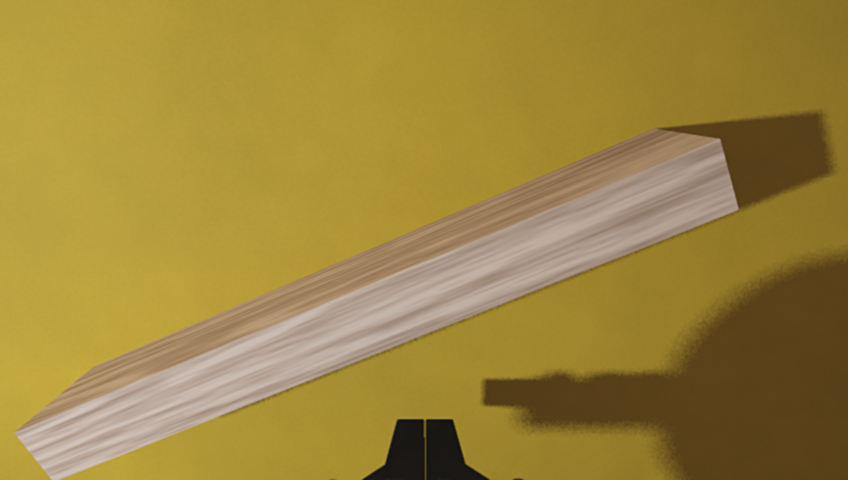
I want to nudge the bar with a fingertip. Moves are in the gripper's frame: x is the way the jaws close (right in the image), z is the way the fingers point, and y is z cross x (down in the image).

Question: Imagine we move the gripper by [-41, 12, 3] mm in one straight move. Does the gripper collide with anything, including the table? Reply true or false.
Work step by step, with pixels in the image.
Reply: Path of the gripper's tip: [425, 433] to [279, 463]
Height above the table: 21 mm to 18 mm
Nothing is in the way.
Answer: false
